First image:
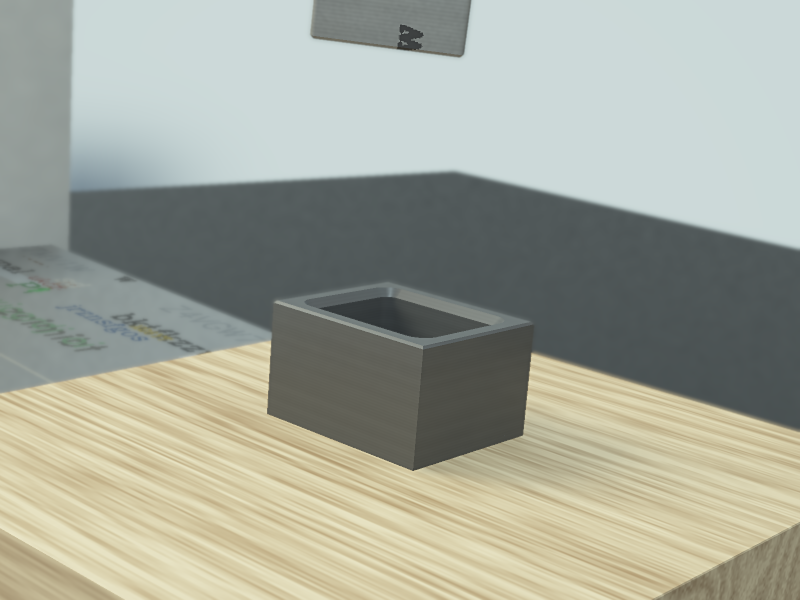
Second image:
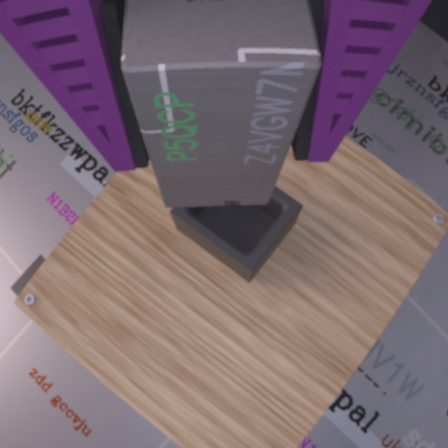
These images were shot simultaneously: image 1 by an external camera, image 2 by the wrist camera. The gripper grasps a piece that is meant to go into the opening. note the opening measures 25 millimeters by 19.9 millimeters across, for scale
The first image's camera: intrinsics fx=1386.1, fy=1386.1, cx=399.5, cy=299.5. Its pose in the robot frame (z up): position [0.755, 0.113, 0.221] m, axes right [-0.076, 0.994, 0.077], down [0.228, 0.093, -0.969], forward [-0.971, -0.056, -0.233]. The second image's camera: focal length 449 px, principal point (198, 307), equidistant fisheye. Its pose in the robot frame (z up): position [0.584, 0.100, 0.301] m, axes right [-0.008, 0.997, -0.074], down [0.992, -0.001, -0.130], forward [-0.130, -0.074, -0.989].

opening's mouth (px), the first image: (404, 310)
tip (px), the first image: (389, 43)
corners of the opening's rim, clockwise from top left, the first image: (307, 302), (389, 288), (501, 319), (421, 337)
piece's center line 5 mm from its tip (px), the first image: (393, 10)
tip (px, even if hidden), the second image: (215, 169)
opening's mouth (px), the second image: (236, 207)
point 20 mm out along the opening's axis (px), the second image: (237, 182)
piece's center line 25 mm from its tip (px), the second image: (216, 113)
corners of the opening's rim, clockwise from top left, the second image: (224, 163), (286, 206), (249, 254), (186, 208)
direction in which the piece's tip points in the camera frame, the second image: [0.02, 0.10, 1.00]
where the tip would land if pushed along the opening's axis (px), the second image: (220, 227)
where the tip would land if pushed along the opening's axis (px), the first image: (368, 317)
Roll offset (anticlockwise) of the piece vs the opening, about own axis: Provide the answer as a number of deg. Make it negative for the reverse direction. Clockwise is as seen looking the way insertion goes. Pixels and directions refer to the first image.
+40
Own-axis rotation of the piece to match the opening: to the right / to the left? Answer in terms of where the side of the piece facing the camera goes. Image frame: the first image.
left
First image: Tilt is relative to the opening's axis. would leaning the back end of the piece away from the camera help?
yes
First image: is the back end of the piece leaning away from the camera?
no
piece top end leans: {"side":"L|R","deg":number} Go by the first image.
{"side":"R","deg":3}
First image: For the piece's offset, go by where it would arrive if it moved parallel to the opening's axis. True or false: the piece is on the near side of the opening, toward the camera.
True
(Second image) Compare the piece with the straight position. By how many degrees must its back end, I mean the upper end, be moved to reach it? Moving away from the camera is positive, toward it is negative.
+2°
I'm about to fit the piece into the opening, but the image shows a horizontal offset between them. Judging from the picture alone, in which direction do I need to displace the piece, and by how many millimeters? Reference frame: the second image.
Right, 5.3 mm.
